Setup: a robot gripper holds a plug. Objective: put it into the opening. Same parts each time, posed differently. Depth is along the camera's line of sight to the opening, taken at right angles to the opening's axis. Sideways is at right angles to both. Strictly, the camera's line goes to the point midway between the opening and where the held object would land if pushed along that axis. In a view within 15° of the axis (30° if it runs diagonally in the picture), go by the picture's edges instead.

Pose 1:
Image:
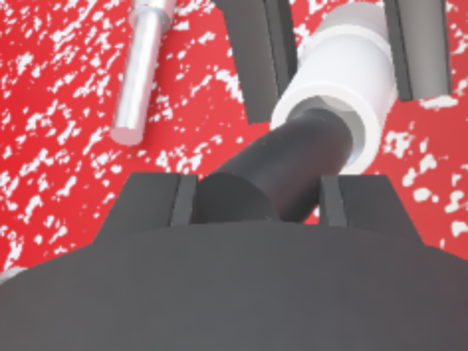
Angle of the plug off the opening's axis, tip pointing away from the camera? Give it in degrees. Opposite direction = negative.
-7.3
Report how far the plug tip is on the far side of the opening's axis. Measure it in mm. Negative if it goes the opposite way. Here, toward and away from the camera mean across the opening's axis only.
0
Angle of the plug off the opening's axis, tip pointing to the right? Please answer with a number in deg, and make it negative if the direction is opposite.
13.6

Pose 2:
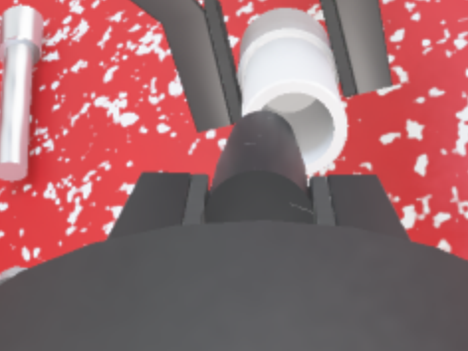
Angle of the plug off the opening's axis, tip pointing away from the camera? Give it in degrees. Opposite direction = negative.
0.3
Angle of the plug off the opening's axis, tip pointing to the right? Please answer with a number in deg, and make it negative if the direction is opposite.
1.2

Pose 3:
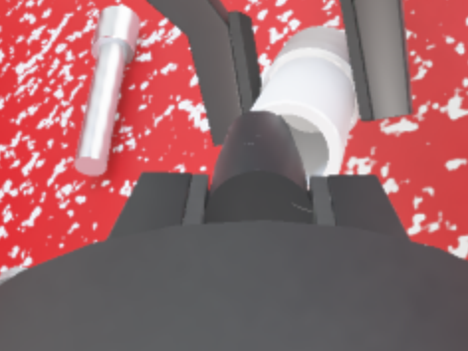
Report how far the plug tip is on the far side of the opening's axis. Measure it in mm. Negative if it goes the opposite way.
-1
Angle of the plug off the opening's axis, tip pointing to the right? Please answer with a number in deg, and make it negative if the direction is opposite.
-10.7

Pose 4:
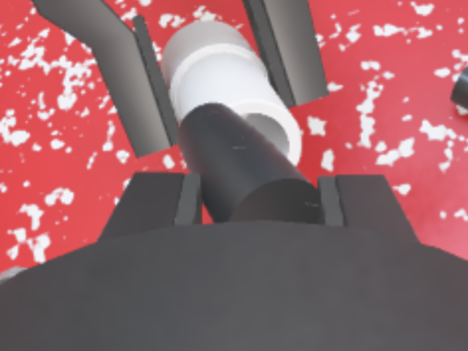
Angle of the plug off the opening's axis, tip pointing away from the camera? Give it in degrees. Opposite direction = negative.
-9.5
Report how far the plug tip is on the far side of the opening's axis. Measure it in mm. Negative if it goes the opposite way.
-7
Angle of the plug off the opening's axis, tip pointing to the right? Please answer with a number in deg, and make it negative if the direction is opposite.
-7.5

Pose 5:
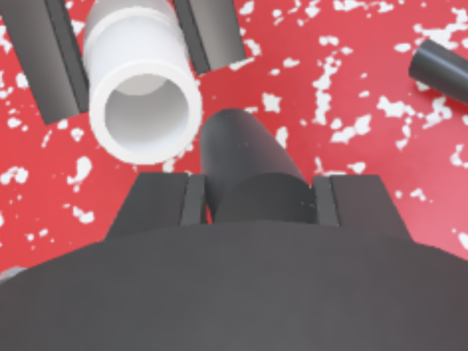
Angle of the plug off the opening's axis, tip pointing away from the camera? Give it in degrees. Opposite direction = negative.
0.0
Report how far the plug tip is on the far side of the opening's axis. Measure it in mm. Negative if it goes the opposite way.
9
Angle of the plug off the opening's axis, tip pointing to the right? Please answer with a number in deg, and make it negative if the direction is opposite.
0.0

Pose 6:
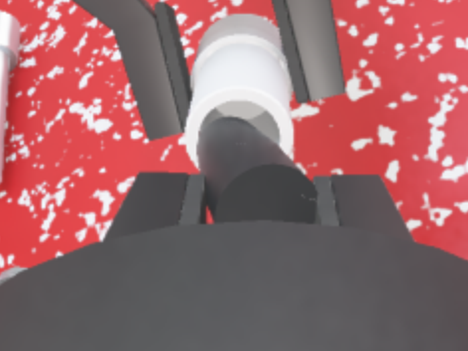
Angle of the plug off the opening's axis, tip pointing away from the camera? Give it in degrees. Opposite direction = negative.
4.2
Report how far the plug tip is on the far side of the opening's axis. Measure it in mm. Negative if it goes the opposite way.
1
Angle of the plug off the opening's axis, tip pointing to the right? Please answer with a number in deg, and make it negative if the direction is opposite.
-12.8

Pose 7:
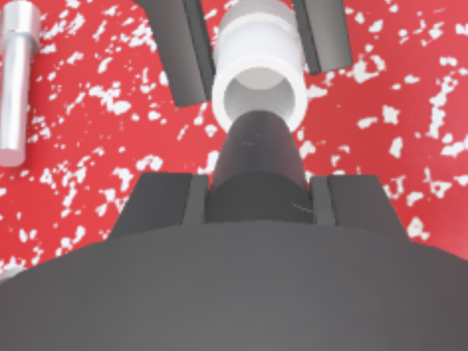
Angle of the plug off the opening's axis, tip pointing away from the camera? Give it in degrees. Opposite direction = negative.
0.0
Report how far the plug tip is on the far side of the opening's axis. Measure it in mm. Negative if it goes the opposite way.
0
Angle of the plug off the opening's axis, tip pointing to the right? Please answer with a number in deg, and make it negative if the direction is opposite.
0.0

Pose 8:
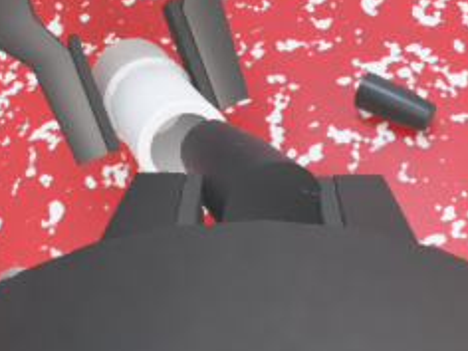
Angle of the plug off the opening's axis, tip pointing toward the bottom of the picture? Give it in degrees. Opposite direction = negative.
2.7
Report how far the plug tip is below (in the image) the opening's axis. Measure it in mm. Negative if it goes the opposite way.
-6
